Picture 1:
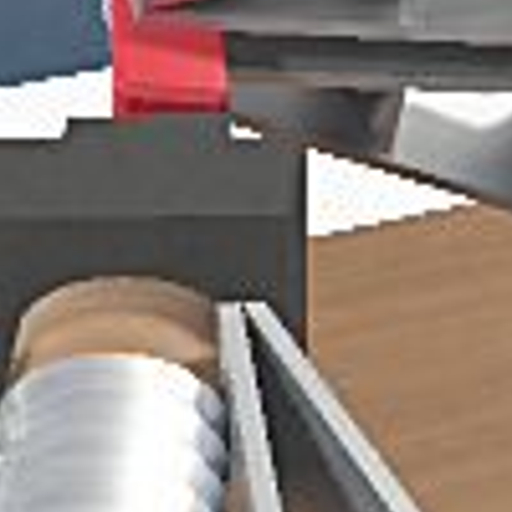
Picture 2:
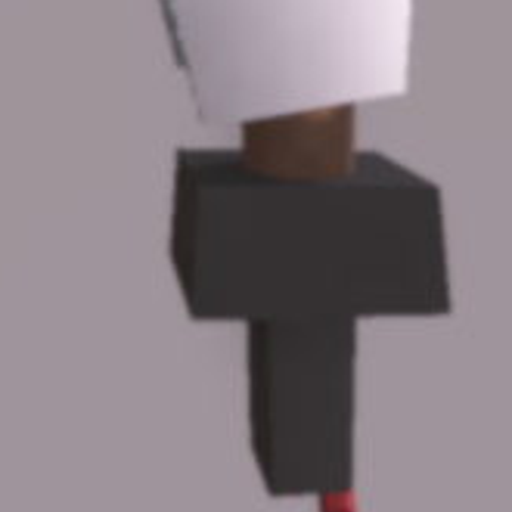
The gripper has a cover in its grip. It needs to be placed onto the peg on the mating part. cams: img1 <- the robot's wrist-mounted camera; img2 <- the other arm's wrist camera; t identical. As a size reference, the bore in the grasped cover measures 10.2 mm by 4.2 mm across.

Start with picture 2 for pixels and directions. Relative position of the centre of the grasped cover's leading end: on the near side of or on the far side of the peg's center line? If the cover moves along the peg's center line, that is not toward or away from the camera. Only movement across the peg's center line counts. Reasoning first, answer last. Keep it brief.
Picture 2: leading end at (299, 468), peg at (335, 489)
Picture 1: leading end at (151, 157), peg at (171, 110)
Let g be the gap along the axis, d the offset away from picture 2's camera, and s the offset to the right in picture 2
s ≈ -3.6 mm
In picture 2 it looks 2.4 mm out along the axis: 0.87 g + 0.49 d + 0.01 s = 2.4
In picture 1 it looks -2.1 mm across the axis (right is positive): -0.99 d + 0.17 s = -2.1
Solving: g = 2.0 mm, d = 1.5 mm
=> far side

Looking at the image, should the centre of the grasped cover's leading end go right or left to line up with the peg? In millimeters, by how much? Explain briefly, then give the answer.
Leading end at (299, 468), peg at (335, 489)
Gap along the axis ≈ 2.0 mm
Pushed straight on, it lands at (301, 486)
Its miss has a component of 34.3 px left
Scale that way ≈ 9.64 px/mm
Offset = 34.3 / 9.64 = 3.6 mm
=> right, 3.6 mm

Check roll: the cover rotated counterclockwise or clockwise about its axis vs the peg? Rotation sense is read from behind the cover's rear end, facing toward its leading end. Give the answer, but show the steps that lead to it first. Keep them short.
Across its leading end, its midline runs from (258, 471) to (339, 466)
Matched to the peg, that would run from (257, 468) to (340, 469)
So it's rolled about 9° counterclockwise
=> counterclockwise

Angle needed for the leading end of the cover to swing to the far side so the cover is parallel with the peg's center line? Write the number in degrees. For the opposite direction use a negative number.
6

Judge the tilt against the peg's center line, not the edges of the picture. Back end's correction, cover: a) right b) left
b

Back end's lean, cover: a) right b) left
a
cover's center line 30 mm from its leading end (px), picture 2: (297, 145)
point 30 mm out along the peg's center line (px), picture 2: (308, 179)
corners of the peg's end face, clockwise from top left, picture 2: (323, 471), (345, 469), (349, 509), (326, 511)
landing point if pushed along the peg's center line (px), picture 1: (150, 144)
